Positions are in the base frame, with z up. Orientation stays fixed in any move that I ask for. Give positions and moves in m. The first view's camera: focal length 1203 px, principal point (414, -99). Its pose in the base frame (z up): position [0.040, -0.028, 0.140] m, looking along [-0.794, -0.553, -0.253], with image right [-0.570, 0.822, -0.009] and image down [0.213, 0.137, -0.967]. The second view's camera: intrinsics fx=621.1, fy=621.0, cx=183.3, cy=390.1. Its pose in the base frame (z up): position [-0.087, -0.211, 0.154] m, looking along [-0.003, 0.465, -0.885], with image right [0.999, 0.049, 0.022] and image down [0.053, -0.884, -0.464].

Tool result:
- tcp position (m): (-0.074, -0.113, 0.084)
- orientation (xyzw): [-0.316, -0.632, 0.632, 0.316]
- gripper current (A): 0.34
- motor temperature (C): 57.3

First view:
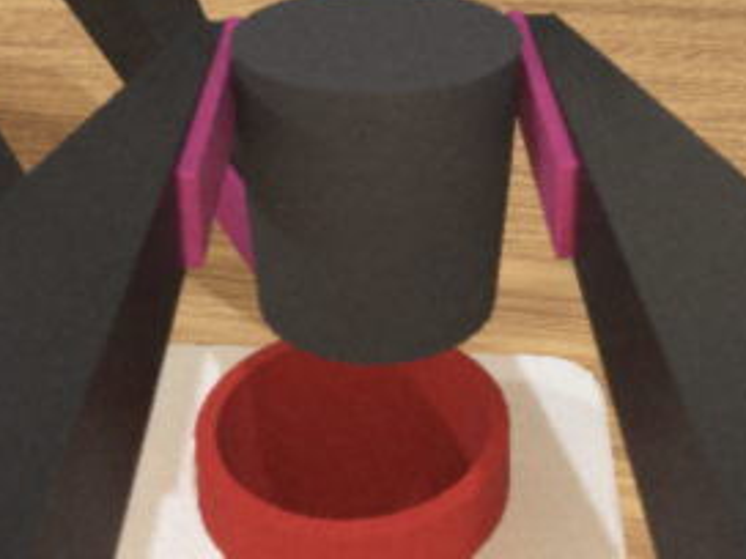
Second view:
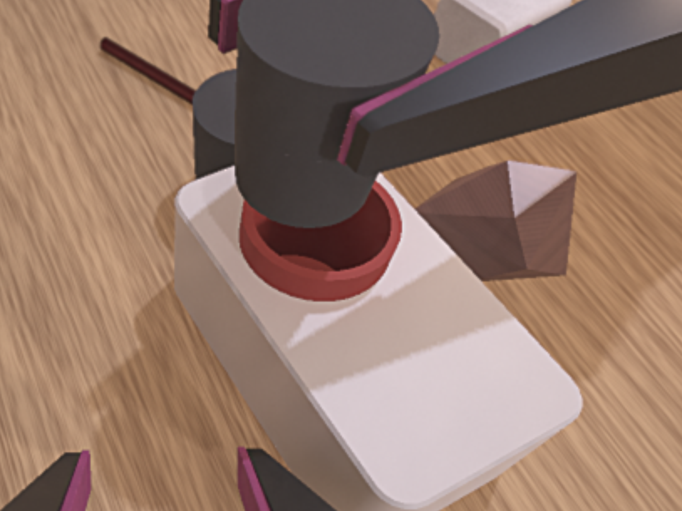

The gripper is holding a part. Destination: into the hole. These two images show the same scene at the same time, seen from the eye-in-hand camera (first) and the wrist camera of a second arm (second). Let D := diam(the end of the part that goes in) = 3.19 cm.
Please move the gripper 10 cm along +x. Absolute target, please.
(0.026, -0.113, 0.084)
